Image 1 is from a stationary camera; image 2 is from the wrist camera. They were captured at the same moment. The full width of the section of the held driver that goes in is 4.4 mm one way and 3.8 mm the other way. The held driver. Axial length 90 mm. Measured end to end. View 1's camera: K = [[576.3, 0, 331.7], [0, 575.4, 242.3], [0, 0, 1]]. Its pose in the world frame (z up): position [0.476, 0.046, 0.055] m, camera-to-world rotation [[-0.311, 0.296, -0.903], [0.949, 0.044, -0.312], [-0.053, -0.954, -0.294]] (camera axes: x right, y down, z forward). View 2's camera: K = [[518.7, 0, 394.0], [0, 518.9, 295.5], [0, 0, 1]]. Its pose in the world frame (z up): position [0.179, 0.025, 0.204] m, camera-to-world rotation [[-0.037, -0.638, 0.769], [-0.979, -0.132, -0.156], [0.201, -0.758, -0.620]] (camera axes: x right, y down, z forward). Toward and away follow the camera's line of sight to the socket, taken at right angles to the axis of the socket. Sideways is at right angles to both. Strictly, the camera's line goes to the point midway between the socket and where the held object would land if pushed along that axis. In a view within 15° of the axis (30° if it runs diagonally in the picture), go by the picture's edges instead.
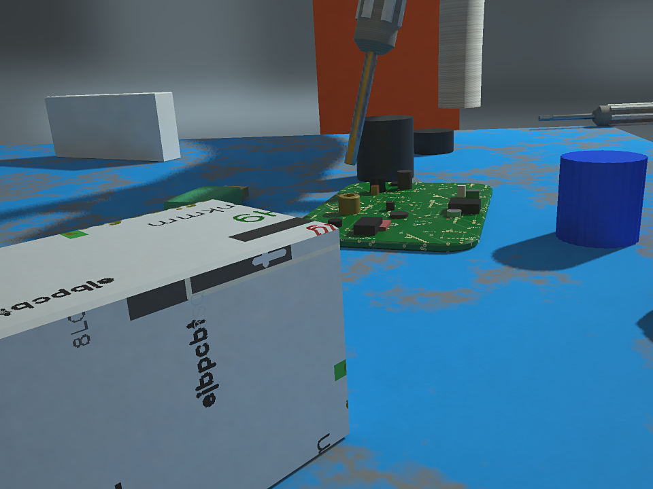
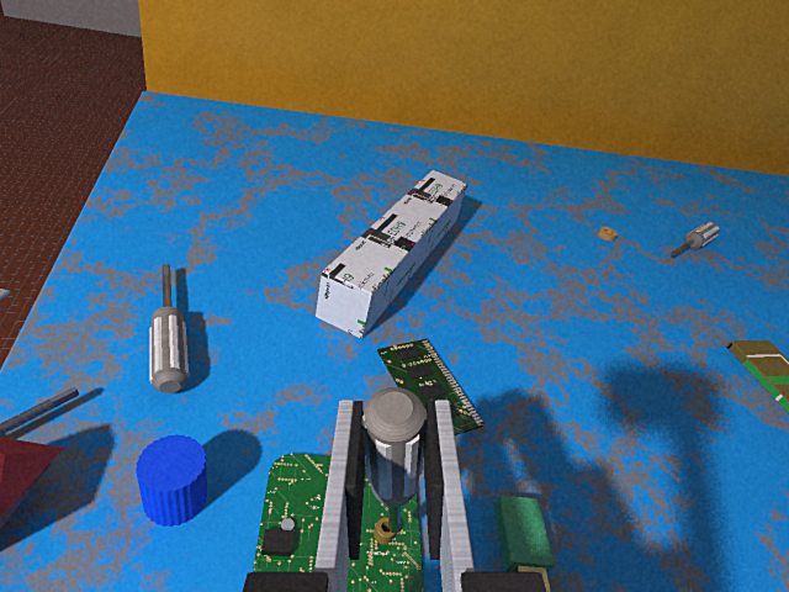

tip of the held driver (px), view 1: [349, 164]
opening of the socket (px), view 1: [348, 195]
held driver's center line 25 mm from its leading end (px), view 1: [363, 96]
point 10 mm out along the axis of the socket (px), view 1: [347, 168]
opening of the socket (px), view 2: [386, 526]
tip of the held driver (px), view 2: [394, 527]
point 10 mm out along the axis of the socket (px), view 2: [391, 514]
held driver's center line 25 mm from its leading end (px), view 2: [394, 503]
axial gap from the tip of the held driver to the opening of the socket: 10.5 mm
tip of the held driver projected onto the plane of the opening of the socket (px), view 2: [389, 540]
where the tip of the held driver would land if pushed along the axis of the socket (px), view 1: [350, 192]
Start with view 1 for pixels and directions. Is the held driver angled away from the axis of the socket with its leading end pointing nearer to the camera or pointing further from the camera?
nearer
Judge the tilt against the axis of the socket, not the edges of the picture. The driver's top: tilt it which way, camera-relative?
Toward the camera.
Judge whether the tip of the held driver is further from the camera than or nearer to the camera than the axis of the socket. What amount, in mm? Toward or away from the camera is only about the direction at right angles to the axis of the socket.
5.4 mm further
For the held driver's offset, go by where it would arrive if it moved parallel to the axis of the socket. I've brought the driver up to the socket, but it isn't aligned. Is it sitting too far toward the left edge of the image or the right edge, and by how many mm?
The right edge, 0.8 mm
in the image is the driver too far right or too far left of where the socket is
too far right
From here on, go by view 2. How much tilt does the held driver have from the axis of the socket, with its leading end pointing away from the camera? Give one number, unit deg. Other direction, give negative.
13
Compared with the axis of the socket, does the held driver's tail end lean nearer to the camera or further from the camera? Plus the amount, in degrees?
13 degrees nearer
